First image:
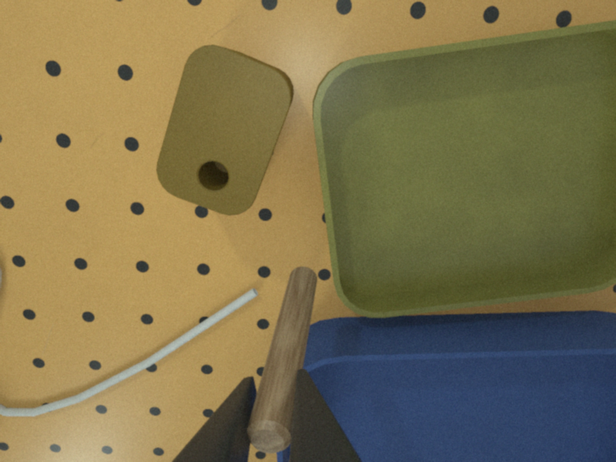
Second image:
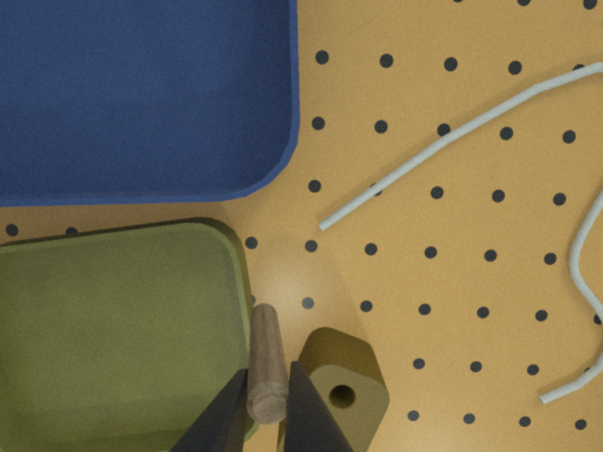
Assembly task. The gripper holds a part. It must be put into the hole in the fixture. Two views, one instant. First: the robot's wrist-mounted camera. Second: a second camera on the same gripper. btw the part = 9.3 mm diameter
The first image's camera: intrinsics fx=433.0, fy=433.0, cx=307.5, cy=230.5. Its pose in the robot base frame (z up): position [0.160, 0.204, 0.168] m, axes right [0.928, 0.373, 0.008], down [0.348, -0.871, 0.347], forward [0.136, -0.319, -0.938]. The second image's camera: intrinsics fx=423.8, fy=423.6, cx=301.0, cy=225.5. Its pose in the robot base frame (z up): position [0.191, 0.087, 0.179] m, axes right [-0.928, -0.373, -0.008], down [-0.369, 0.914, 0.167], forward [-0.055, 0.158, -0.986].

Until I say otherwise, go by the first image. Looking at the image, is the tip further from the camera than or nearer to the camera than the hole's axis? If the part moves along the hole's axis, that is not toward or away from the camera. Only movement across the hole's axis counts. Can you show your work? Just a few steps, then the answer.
The first image: tip at [303, 276], hole at [213, 176]
The second image: tip at [263, 315], hole at [342, 397]
Let g be the gap along the axis, d the offset away from the first image's camera, and s the offset to the right in the first image
s ≈ 36.8 mm
In the first image it looks 6.0 mm out along the axis: 0.3 g + 0.86 d - 0.42 s = 6.0
In the second image it looks -29.9 mm out along the axis: 0.53 g - 0.76 d - 0.37 s = -29.9
Solving: g = 3.4 mm, d = 23.8 mm
Answer: further

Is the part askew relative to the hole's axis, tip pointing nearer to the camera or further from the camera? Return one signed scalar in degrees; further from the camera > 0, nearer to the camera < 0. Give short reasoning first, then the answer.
Tip at [303, 276]
50 mm back along its center line: [278, 389]
If it were straight, that would be at [303, 375]
The difference has a component of 21.3 px further from the camera
At about 3.65 px/mm, that's 21.3 / 3.65 = 5.8 mm
Its rear end leans asin(5.8 / 50) = 7° that way, so its tip points nearer to the camera
Answer: -7

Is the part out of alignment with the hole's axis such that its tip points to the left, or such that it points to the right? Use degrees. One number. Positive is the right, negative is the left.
5
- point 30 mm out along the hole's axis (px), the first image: [189, 204]
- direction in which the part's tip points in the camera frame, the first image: [0.11, -0.43, 0.90]
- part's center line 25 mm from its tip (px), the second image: [265, 339]
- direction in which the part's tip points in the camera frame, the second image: [-0.11, -0.08, 0.99]
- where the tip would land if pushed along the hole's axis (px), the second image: [264, 311]
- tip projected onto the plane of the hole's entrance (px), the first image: [303, 272]

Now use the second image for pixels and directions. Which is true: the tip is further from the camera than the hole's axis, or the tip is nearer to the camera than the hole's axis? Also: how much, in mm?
33.3 mm nearer

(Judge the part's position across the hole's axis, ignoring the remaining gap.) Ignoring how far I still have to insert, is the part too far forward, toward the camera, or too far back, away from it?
It's too far forward.
